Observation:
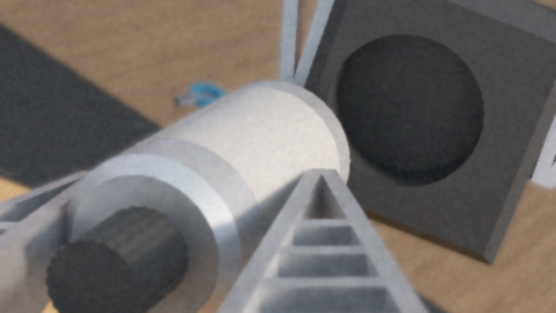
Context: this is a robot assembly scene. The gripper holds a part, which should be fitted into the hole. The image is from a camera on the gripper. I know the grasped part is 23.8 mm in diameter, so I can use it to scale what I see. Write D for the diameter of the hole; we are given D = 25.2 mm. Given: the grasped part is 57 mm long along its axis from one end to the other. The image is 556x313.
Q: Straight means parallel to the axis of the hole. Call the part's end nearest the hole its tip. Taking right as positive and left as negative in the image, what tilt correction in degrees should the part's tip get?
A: -9°

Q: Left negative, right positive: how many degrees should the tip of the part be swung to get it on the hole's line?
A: -9°

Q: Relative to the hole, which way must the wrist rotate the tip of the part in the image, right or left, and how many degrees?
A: Left, 9 degrees

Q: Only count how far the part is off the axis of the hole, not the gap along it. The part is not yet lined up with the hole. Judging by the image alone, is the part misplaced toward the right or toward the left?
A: Toward the left

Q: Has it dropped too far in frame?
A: Yes

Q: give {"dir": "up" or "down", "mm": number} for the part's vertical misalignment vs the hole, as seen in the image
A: {"dir": "down", "mm": 5.8}

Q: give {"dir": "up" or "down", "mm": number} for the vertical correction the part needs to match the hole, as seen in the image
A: {"dir": "up", "mm": 5.8}
